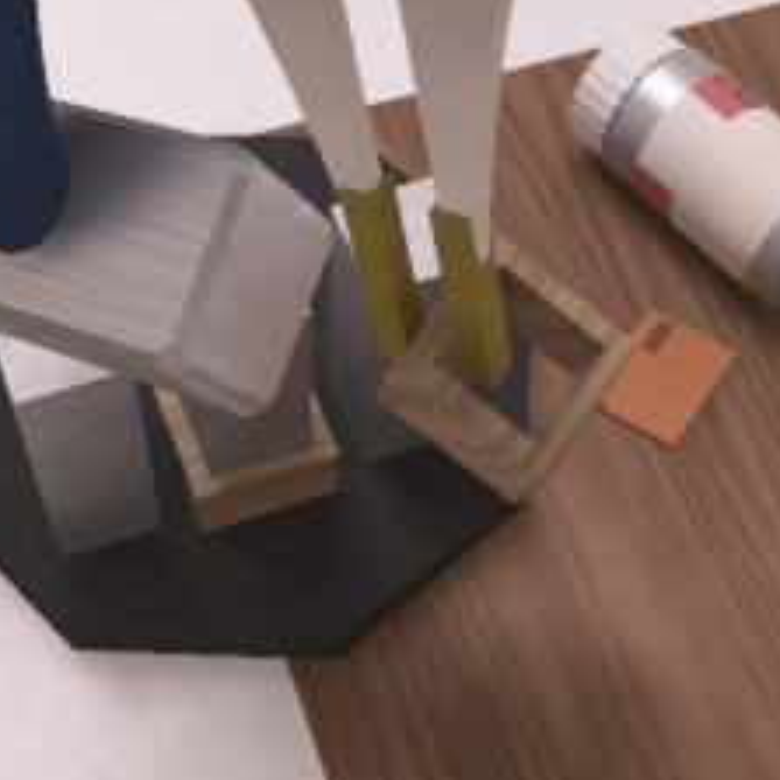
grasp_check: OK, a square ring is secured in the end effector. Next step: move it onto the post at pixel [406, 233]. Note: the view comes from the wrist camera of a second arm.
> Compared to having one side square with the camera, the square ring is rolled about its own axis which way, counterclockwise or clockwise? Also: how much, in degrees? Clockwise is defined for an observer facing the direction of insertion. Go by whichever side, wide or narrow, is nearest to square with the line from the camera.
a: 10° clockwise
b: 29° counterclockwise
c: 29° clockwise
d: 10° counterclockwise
d
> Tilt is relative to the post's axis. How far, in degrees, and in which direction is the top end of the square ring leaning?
18° to the right
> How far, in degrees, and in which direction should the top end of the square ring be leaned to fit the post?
18° to the left
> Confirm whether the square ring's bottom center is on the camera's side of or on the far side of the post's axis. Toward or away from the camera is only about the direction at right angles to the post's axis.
camera's side
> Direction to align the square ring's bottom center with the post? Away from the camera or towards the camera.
away
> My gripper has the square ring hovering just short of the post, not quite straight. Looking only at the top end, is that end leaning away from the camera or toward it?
Toward the camera.
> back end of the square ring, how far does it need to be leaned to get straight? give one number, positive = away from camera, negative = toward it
+11°
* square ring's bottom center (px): [490, 385]
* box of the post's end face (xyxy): [330, 174, 484, 295]
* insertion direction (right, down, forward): [0.02, 0.38, 0.92]
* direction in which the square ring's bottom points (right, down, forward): [-0.27, 0.16, 0.95]
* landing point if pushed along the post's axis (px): [487, 405]
